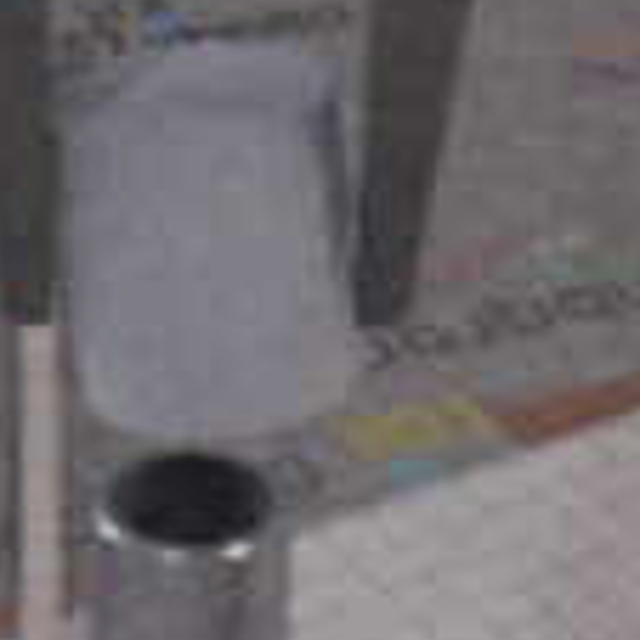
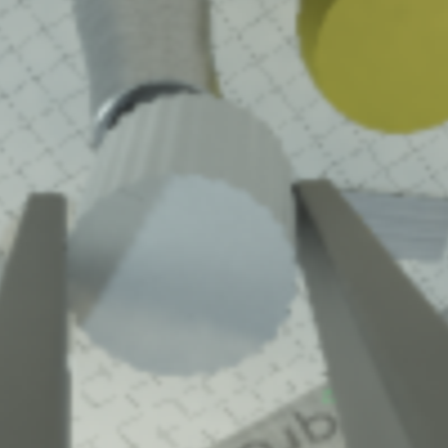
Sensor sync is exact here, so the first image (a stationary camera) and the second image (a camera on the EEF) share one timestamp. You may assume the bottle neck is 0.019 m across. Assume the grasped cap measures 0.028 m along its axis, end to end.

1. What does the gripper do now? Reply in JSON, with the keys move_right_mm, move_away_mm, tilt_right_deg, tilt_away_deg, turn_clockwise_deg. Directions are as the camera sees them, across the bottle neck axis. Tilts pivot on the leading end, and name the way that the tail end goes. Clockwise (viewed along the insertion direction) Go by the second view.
{"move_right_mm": -2.8, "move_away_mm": -0.3, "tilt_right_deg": 7, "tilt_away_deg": 7, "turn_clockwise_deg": 0}
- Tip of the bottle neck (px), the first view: (191, 498)
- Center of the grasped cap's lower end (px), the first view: (225, 375)
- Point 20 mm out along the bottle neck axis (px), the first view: (195, 314)
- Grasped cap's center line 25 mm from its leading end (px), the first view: (192, 122)
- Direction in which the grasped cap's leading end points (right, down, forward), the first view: [0.14, 0.89, 0.44]
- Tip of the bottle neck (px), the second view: (162, 141)
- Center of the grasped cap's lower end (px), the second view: (191, 185)
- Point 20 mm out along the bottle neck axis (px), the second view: (173, 212)
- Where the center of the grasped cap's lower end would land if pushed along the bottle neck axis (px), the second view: (183, 139)
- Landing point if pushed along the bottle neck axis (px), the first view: (221, 497)

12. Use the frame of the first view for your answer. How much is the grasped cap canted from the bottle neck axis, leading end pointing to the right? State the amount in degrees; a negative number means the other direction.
+8

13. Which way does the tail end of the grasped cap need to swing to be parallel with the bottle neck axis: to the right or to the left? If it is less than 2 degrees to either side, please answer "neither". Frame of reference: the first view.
Right
